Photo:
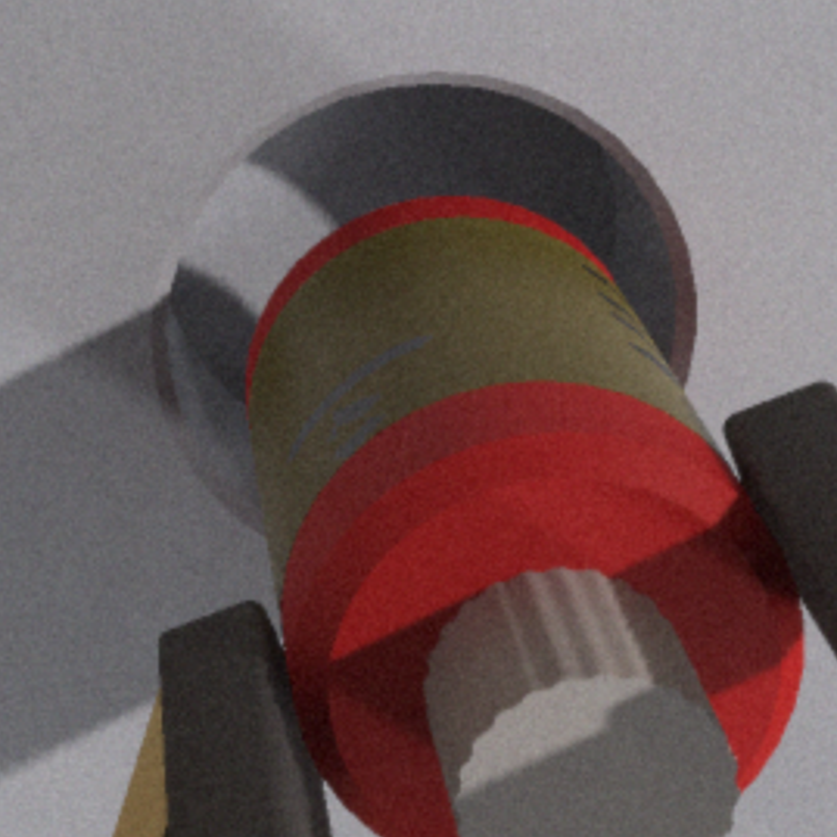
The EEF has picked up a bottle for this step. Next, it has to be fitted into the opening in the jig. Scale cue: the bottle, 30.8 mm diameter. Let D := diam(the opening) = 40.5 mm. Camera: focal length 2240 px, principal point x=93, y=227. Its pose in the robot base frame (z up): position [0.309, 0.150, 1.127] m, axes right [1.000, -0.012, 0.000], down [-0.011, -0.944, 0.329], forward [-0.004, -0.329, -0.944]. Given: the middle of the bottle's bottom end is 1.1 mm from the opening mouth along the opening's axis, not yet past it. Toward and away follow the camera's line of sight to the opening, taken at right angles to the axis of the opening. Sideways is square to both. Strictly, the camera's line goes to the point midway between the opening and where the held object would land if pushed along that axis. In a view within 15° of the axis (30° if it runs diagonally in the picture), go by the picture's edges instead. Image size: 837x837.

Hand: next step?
It's lined up and straight, so guide it straight in.
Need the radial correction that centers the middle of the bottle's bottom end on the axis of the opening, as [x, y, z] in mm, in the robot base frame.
[-1.1, 2.7, 0.0]
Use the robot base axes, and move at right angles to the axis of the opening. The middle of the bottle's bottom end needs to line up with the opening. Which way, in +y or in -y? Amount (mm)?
+y, 2.7 mm
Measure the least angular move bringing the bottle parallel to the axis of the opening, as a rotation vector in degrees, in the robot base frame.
[0, 0, 0]
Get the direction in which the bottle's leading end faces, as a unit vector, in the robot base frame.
[0.00, 0.00, -1.00]
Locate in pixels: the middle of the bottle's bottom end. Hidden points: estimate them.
x=438, y=372
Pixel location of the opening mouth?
x=423, y=335
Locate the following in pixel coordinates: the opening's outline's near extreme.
x=338, y=106
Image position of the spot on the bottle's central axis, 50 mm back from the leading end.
x=563, y=709
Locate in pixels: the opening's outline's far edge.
x=502, y=548
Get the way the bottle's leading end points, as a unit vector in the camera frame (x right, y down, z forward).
[0.00, -0.33, 0.94]
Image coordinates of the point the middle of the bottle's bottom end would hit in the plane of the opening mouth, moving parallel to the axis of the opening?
x=436, y=366
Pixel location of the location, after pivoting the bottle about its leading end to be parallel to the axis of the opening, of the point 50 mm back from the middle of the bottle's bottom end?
x=563, y=709
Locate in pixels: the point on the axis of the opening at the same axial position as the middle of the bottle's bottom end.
x=425, y=340
